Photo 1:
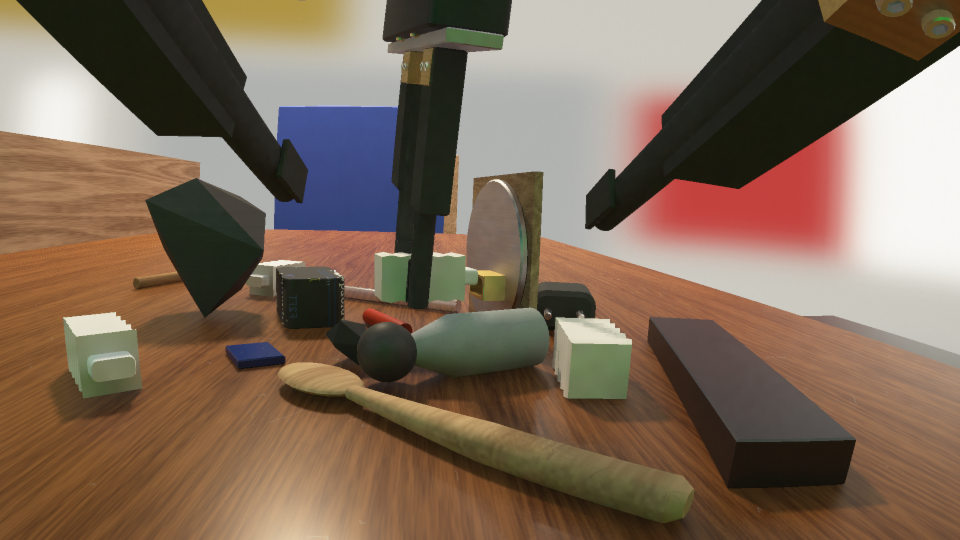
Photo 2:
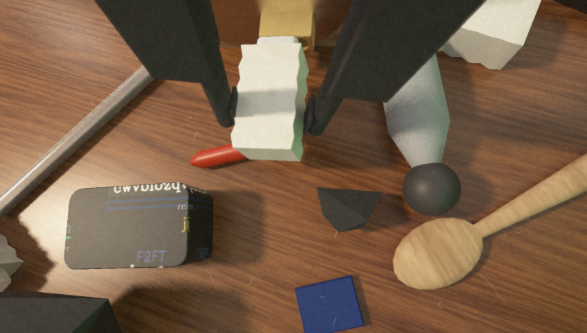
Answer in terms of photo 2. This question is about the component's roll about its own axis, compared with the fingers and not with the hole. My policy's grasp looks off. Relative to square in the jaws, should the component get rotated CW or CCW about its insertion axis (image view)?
CW
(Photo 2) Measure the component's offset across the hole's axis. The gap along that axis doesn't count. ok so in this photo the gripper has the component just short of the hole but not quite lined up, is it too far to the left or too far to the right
too far to the left
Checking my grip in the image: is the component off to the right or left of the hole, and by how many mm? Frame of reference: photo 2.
Left, 3.9 mm
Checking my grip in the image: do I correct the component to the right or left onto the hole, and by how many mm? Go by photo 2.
Right, 3.9 mm
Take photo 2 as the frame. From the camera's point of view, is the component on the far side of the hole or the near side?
The near side
